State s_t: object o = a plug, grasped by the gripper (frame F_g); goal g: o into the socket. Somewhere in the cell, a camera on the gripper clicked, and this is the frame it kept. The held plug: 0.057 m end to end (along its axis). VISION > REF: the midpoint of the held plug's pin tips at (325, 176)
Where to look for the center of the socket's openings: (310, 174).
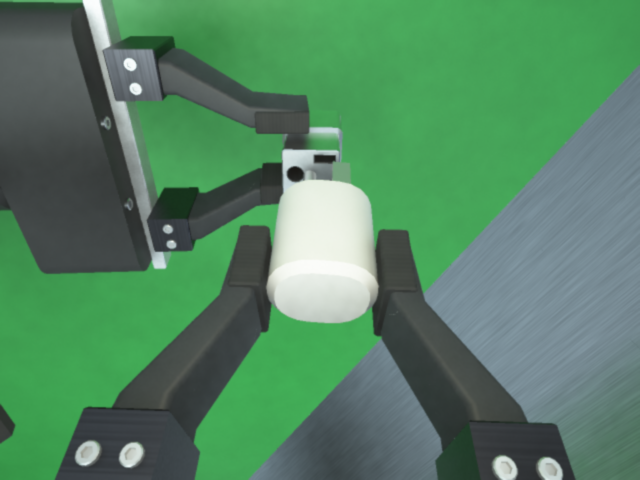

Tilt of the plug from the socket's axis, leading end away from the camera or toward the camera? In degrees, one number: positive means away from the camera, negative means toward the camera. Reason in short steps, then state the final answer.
Leading end at (325, 176)
50 mm back along its center line: (322, 281)
If it were straight, that would be at (325, 256)
The difference has a component of 27.1 px away from the camera
At about 2.78 px/mm, that's 27.1 / 2.78 = 9.7 mm
Its tail end leans asin(9.7 / 50) = 11° that way, so its leading end points toward the camera
So: -11
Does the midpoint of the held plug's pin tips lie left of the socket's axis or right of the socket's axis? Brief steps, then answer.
Leading end at (325, 176), socket at (310, 174)
Gap along the axis ≈ 1.4 mm
Pushed straight in, it lands at (325, 174)
Its miss has a component of 14.8 px right
Scale that way ≈ 2.64 px/mm
Offset = 14.8 / 2.64 = 5.6 mm
So: right
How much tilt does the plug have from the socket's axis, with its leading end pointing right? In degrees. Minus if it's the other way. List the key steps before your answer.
Leading end at (325, 176)
50 mm back along its center line: (322, 281)
If it were straight, that would be at (325, 256)
The difference has a component of 1.4 px left
At about 3.55 px/mm, that's 1.4 / 3.55 = 0.4 mm
Its tail end leans asin(0.4 / 50) = 0° that way
So: 0
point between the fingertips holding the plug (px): (323, 254)
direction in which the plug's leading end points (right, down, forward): [0.03, -0.71, 0.70]
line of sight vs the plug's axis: 37°
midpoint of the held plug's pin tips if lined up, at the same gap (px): (310, 176)
